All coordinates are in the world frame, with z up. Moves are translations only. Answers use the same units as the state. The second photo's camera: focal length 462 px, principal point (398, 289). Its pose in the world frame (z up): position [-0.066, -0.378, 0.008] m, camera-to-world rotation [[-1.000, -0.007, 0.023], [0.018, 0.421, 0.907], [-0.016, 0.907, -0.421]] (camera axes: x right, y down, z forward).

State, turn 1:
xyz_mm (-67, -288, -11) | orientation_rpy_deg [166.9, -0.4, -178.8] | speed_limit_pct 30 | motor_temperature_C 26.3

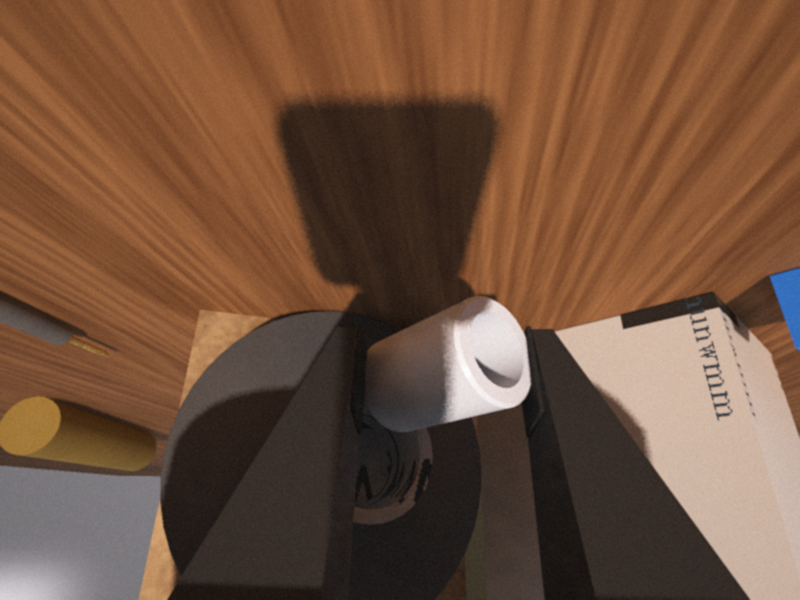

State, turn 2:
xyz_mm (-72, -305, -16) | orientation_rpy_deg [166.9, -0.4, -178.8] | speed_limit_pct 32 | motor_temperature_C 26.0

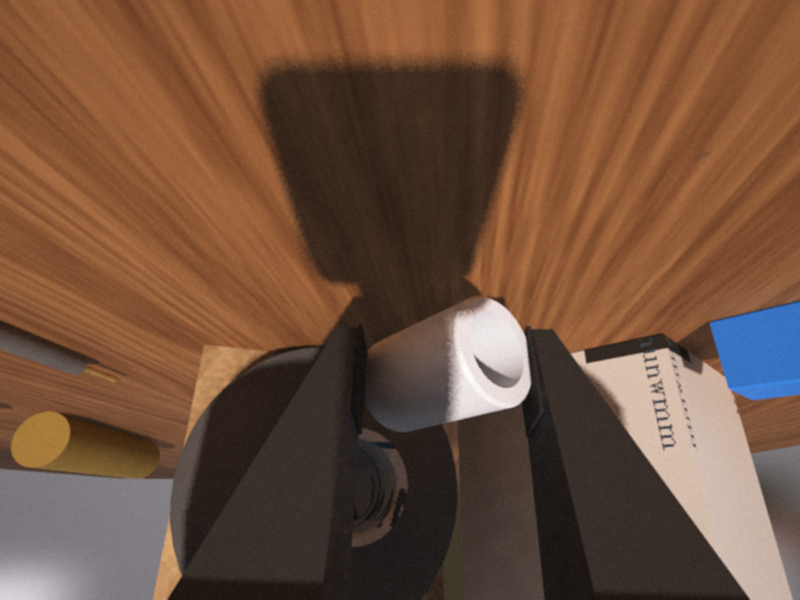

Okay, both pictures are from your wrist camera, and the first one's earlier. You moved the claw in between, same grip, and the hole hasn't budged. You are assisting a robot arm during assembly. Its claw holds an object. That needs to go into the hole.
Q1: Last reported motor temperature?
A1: 26.0 C

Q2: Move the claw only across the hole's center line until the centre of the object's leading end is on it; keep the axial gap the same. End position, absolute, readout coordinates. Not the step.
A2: (-71, -305, 0)

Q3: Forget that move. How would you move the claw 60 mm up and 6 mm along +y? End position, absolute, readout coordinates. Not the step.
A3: (-72, -299, 44)
